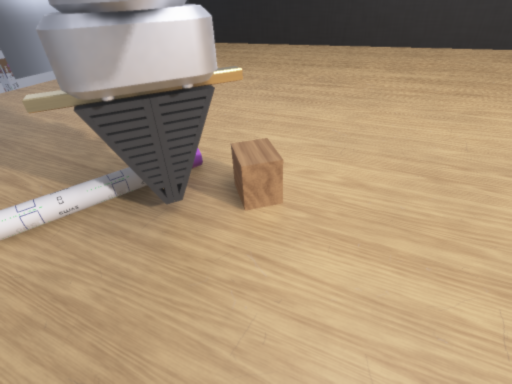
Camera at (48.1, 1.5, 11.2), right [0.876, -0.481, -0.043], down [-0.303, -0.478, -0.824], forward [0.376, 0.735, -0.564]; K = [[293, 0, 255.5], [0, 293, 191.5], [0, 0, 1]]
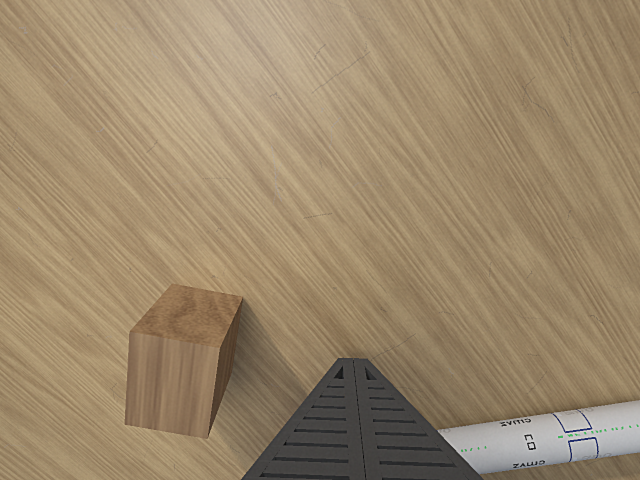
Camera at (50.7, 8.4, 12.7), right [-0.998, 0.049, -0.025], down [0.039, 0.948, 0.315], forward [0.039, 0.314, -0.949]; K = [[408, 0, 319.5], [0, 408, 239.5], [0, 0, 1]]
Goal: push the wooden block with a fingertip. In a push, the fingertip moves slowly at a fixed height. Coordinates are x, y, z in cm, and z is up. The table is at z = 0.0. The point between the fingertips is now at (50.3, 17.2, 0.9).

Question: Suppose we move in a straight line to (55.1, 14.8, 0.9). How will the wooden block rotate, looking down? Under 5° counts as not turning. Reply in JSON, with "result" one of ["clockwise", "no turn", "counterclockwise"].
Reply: {"result": "counterclockwise"}
